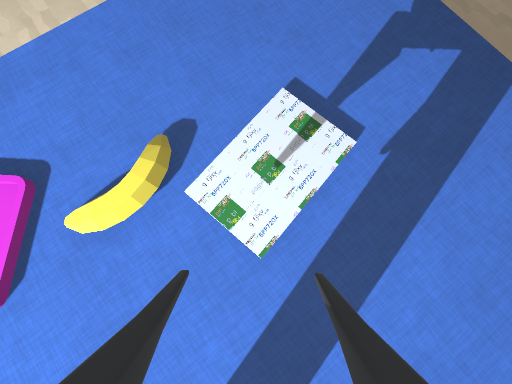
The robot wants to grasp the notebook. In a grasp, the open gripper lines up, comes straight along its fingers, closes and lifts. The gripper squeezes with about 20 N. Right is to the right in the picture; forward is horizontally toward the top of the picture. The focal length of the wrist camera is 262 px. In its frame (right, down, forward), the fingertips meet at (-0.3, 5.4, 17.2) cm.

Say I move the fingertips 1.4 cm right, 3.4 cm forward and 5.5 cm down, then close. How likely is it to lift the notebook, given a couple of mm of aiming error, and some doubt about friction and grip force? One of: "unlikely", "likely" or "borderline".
unlikely

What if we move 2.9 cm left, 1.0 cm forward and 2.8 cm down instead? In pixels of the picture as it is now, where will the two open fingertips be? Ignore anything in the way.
(160, 257) and (267, 259)

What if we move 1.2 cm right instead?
(207, 272) and (332, 275)
